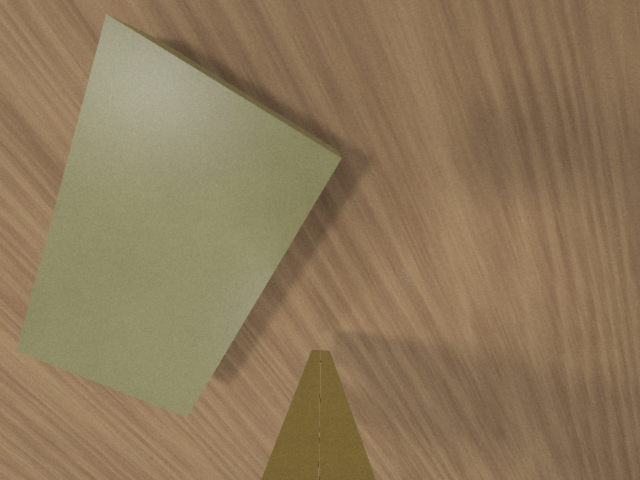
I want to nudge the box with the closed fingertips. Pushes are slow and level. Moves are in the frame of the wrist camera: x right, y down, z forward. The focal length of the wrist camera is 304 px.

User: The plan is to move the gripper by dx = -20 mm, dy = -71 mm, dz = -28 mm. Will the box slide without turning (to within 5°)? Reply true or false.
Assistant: false

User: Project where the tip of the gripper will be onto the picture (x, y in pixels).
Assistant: (258, 176)

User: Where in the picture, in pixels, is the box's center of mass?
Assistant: (172, 253)
